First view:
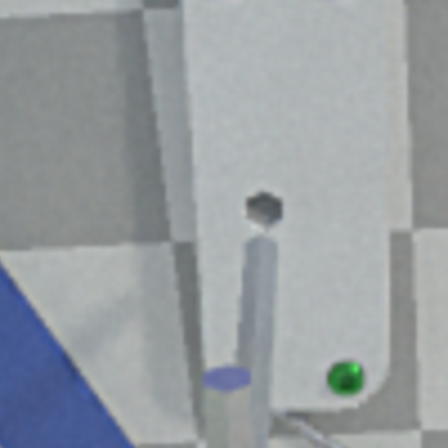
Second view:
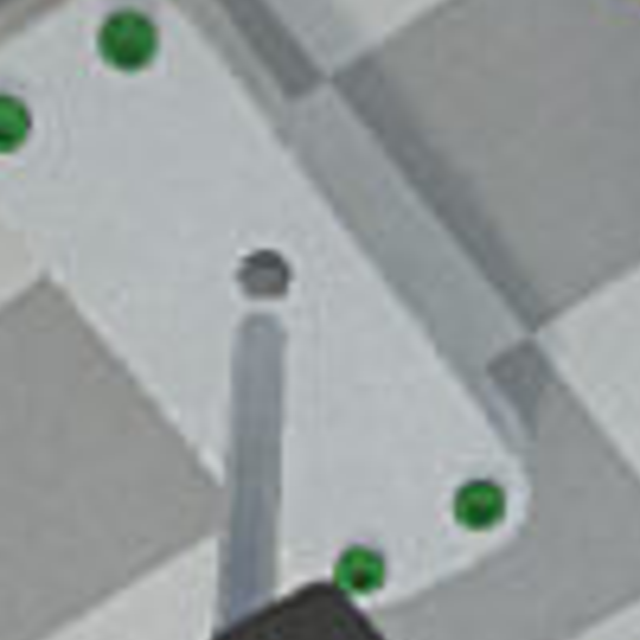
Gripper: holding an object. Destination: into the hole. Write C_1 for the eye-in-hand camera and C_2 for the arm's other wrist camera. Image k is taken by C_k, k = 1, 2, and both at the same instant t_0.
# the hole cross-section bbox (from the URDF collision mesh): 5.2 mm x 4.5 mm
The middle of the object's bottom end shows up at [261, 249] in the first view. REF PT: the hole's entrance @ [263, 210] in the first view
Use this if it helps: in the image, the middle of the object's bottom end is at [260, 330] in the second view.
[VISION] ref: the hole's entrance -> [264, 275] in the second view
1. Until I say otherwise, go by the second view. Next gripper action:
It's lined up and straight, so push it straight in.
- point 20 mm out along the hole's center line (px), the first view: [258, 292]
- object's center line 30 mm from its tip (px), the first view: [252, 386]
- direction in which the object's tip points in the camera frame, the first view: [-0.01, -0.58, 0.81]
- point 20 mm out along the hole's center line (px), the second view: [258, 393]
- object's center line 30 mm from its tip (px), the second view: [249, 528]
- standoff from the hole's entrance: 9.6 mm
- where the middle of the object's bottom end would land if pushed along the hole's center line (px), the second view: [263, 275]
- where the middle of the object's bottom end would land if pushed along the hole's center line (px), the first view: [264, 211]
